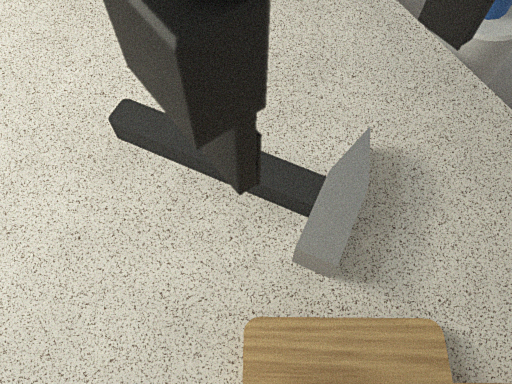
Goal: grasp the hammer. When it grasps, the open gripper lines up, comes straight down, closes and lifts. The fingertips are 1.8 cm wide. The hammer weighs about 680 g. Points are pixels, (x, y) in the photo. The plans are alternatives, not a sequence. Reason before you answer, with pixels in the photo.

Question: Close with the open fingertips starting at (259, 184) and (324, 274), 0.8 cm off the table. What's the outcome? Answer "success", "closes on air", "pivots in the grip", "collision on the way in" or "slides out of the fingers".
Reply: Way in: a finger hits the hammer at (332, 264).
Answer: collision on the way in

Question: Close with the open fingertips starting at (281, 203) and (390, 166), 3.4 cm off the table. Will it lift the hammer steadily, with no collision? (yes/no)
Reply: Way in: clear.
Between the pads: nothing. They close 0.5 cm short of it.
Answer: no
